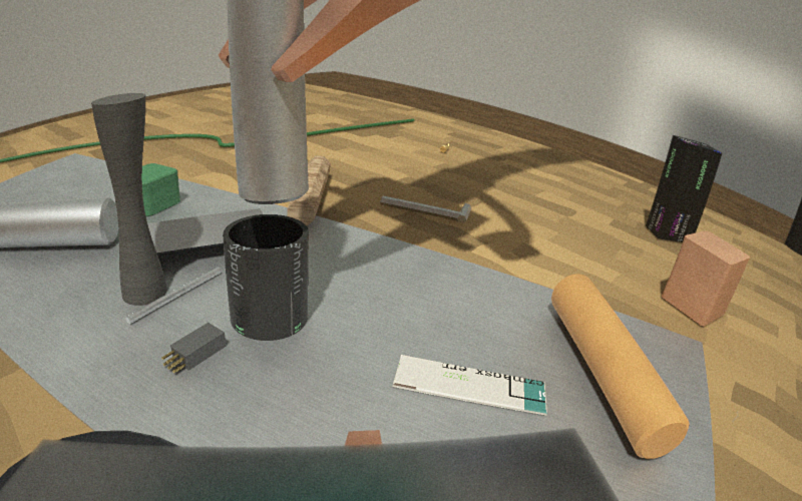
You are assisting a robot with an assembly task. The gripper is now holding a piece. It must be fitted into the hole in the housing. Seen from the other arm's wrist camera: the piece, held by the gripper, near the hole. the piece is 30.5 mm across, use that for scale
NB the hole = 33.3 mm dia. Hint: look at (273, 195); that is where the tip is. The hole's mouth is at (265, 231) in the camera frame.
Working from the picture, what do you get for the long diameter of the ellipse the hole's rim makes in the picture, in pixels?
74 px

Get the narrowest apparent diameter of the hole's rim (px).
32 px

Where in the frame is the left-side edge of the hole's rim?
(228, 233)

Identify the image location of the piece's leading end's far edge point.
(273, 187)

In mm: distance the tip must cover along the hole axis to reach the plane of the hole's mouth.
16 mm

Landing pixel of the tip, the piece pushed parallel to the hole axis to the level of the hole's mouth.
(274, 228)

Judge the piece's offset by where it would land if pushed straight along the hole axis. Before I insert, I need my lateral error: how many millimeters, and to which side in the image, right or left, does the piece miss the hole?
4 mm, right

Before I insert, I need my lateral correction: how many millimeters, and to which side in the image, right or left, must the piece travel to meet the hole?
4 mm, left

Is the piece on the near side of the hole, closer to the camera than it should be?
No

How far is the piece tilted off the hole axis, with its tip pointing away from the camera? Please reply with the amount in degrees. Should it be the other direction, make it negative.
-6

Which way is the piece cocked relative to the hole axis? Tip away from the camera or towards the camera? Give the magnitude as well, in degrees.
Towards, 6°

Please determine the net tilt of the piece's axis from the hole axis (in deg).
6°
